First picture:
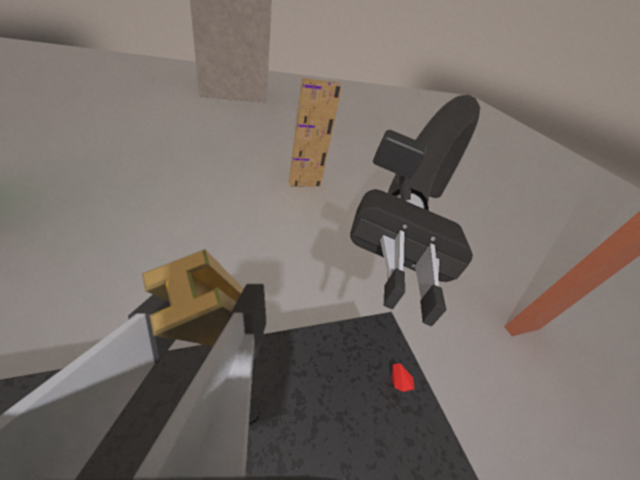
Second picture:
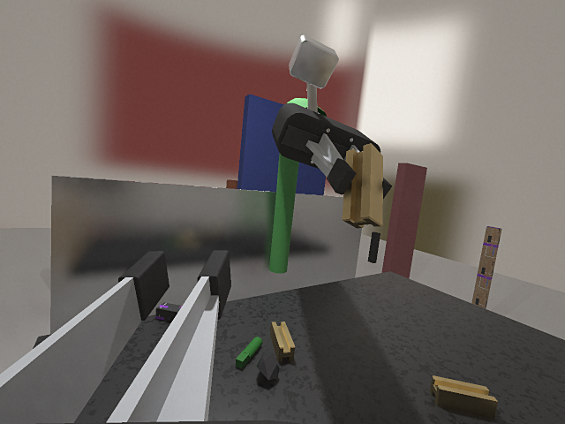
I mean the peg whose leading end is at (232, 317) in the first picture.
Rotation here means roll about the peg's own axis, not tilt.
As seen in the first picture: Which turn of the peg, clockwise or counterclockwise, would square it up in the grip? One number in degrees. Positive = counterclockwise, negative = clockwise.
-24
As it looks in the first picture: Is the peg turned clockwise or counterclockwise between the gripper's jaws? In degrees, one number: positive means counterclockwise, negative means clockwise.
24
